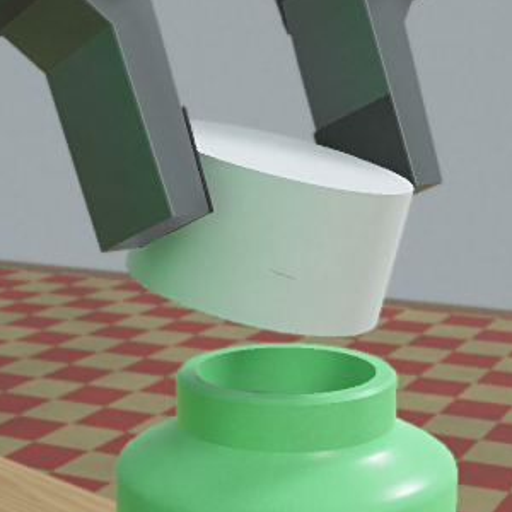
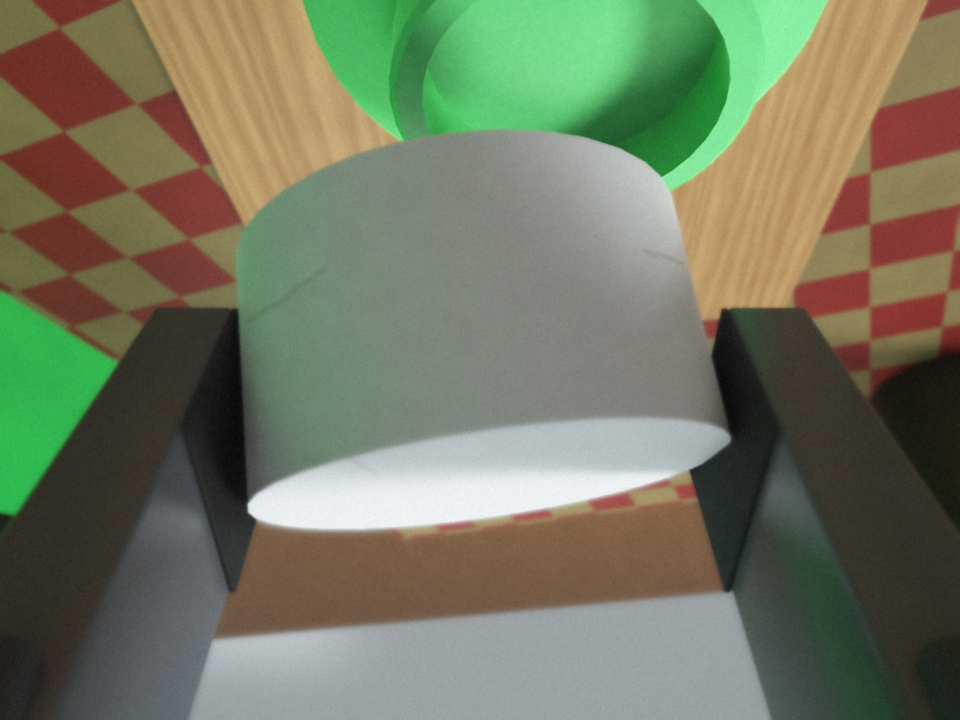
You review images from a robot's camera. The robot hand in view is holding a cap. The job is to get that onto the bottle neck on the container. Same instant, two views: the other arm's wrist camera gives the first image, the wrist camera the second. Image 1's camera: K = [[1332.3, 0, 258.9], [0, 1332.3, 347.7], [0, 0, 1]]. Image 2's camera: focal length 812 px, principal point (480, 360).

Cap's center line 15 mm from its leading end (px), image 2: (475, 374)
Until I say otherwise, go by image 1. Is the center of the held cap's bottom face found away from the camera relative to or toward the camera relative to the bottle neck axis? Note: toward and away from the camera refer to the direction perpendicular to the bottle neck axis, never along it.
Toward
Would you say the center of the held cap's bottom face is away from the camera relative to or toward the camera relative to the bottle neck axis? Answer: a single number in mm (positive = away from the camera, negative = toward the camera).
-13.6
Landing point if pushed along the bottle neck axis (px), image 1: (251, 387)
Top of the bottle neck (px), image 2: (573, 104)
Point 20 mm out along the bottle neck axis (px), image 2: (584, 229)
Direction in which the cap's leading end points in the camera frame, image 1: [-0.23, 0.93, 0.29]
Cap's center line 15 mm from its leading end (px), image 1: (269, 218)
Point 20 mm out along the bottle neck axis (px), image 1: (286, 276)
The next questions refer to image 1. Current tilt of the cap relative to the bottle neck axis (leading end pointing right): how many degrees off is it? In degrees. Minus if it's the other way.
-13.4
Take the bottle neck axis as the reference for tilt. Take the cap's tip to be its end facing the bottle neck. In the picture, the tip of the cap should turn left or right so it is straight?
right
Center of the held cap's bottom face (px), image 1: (251, 290)
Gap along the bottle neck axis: 19.8 mm
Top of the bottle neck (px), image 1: (286, 369)
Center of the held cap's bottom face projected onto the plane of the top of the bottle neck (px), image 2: (460, 134)
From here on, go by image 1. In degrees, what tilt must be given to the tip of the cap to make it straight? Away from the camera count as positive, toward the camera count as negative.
-2.9°
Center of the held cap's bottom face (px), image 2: (458, 255)
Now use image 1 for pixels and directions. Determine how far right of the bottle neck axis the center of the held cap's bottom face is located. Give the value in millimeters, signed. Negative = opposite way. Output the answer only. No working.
-7.2
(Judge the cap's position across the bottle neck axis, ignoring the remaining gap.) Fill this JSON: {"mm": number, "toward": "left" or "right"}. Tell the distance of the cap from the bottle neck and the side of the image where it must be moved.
{"mm": 7.2, "toward": "right"}
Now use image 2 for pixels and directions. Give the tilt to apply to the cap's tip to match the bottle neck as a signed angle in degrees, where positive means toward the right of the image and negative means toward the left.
+7.3°
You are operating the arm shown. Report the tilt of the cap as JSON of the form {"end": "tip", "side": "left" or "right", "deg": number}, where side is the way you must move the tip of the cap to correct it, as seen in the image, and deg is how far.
{"end": "tip", "side": "right", "deg": 7.3}
